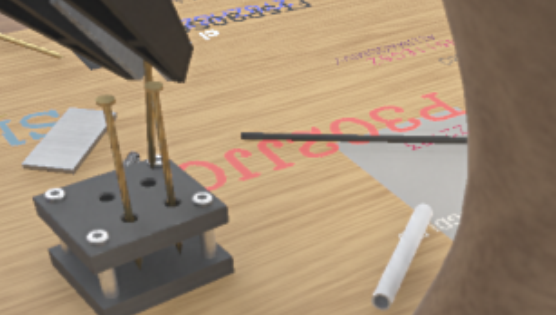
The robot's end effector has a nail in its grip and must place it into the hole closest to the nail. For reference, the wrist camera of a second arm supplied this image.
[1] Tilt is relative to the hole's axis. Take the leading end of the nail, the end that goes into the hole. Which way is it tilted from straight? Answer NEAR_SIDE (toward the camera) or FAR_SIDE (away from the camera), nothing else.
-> FAR_SIDE
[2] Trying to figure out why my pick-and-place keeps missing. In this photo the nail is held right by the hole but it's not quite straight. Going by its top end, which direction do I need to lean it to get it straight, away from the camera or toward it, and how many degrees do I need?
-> Away from the camera, 13°
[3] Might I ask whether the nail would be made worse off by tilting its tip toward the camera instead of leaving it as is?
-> No
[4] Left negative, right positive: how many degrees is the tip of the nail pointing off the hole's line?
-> -6°
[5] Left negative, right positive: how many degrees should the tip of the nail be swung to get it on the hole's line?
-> 6°
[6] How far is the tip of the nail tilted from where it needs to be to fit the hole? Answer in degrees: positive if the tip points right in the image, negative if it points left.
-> -6°
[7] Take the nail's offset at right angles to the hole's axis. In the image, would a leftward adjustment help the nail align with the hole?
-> Yes
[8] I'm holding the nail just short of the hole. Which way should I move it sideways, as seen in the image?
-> Left.
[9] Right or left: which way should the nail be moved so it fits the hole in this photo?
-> left
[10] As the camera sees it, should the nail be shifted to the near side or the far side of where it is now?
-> the near side
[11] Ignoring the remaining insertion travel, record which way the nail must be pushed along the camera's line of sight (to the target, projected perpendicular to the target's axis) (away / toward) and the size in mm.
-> Toward, 2.1 mm
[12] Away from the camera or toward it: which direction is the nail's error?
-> Away from the camera.
